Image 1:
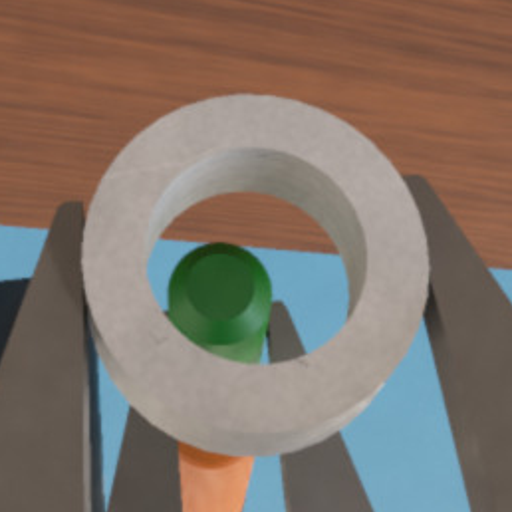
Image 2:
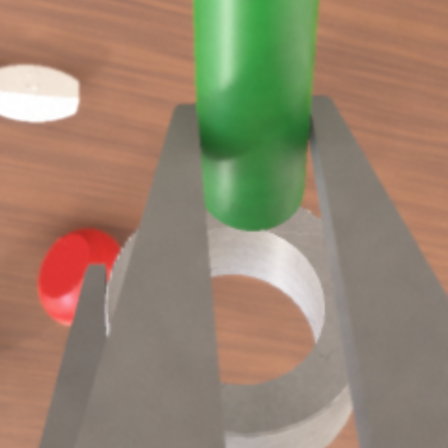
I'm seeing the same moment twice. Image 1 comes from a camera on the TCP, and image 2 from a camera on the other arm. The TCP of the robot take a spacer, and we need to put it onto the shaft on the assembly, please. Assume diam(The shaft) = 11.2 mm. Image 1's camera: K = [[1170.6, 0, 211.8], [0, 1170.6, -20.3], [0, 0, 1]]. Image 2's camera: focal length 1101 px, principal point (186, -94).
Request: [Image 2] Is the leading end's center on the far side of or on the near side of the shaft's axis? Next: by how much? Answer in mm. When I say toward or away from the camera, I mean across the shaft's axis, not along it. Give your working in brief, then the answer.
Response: Image 2: leading end at (238, 300), shaft at (251, 195)
Image 1: leading end at (246, 288), shaft at (220, 286)
Let g be the gap along the axis, d the offset away from image 2's camera, and s the offset to the right in image 2
s ≈ -1.2 mm
In image 2 it looks 11.4 mm out along the axis: 0.56 g - 0.83 d - 0.01 s = 11.4
In image 1 it looks 0.1 mm out along the axis: 0.31 g + 0.91 d - 0.26 s = 0.1
Solving: g = 13.3 mm, d = -4.8 mm
Answer: 4.8 mm to the near side
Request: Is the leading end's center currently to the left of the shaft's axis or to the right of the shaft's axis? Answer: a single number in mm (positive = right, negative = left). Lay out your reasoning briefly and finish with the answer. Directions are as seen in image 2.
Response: Leading end at (238, 300), shaft at (251, 195)
Gap along the axis ≈ 13.3 mm
Pushed straight on, it lands at (239, 234)
Its miss has a component of 11.4 px left
Scale that way ≈ 9.48 px/mm
Offset = 11.4 / 9.48 = 1.2 mm
Answer: -1.2
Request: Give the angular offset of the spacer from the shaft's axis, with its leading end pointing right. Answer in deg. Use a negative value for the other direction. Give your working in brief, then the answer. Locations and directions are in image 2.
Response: Leading end at (238, 300)
10 mm back along its center line: (235, 345)
If it were straight, that would be at (238, 344)
The difference has a component of 2.9 px left
At about 8.49 px/mm, that's 2.9 / 8.49 = 0.3 mm
Its back end leans asin(0.3 / 10) = 2° that way, so its leading end points right
Answer: 2
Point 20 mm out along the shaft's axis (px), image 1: (225, 216)
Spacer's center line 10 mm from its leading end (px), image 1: (255, 252)
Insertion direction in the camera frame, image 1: [-0.02, 0.54, 0.84]
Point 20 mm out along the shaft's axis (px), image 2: (249, 293)
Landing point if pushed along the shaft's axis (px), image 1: (241, 329)
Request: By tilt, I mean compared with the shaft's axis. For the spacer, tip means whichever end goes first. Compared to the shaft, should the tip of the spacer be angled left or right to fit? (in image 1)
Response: Right.
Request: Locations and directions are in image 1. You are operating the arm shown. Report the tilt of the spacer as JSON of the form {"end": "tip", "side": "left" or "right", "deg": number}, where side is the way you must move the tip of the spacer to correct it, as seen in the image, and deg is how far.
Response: {"end": "tip", "side": "right", "deg": 2}
